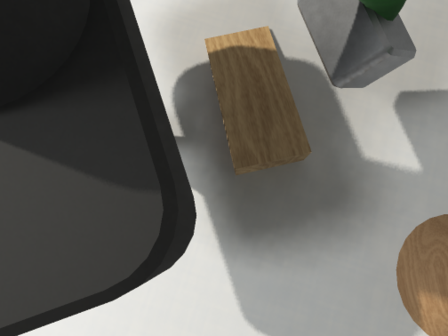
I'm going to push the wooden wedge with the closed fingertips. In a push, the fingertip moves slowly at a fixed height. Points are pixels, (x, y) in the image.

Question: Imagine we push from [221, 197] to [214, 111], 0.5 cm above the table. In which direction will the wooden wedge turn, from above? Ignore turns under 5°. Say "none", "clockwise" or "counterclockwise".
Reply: none
